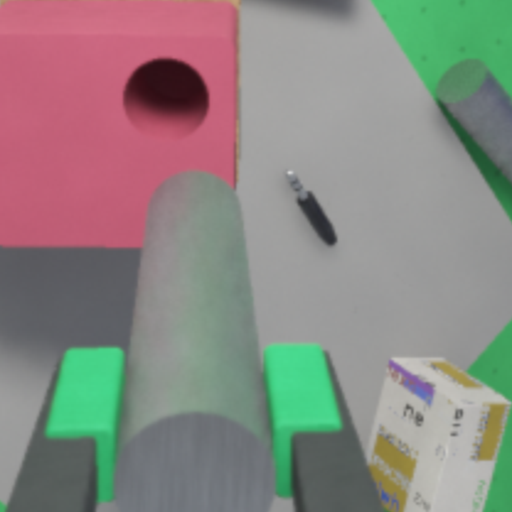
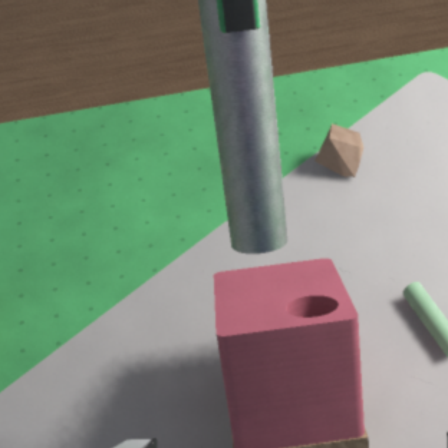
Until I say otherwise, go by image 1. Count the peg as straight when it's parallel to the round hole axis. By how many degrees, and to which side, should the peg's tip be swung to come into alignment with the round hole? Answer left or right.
3 degrees, right
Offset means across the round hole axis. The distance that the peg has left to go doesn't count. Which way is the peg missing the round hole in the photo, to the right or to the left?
It's missing it to the right.
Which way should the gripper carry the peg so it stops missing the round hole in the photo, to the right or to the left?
It should carry it to the left.
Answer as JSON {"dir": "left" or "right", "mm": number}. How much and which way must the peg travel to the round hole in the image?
{"dir": "left", "mm": 12.7}
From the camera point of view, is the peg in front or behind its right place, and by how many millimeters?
Behind, 16.7 mm
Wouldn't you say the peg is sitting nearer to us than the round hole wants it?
No
